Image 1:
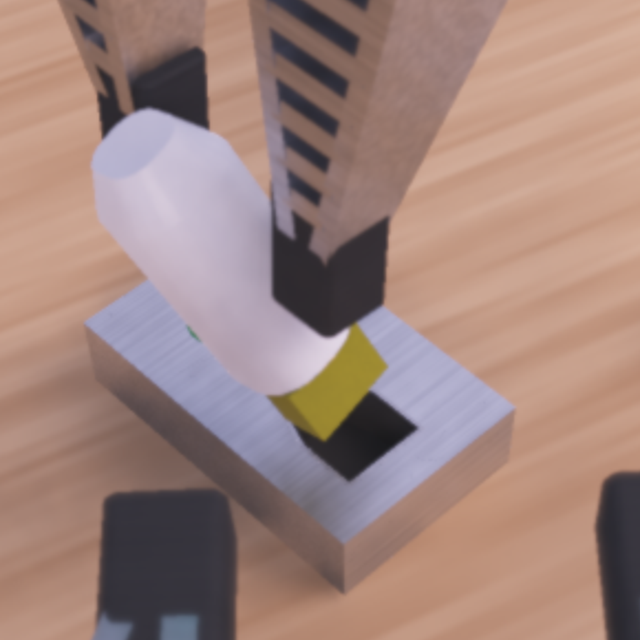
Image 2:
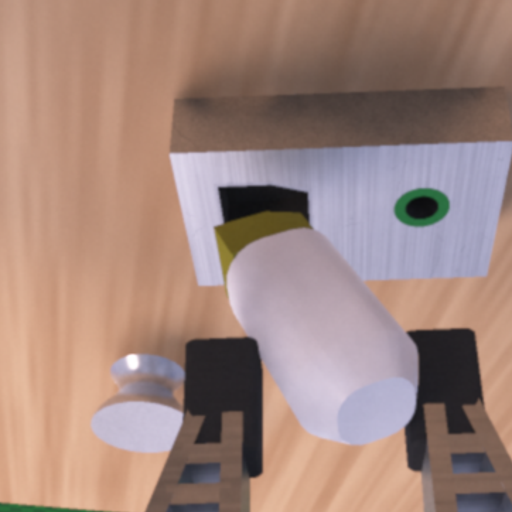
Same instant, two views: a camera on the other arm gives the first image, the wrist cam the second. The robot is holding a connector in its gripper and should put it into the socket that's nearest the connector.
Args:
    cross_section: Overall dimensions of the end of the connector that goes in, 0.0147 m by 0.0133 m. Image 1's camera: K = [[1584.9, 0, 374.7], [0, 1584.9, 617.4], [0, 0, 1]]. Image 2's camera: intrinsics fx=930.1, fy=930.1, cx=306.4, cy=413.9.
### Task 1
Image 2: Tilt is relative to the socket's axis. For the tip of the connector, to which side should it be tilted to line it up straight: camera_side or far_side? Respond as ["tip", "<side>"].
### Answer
["tip", "camera_side"]
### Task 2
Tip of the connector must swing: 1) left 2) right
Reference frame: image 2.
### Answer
2
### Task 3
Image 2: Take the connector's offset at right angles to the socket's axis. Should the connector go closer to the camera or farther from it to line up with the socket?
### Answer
Farther
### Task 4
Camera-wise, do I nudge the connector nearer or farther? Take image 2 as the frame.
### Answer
farther
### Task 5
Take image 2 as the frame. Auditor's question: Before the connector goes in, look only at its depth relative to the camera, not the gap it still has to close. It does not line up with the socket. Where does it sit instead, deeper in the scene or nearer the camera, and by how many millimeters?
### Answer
Nearer the camera, 4.3 mm
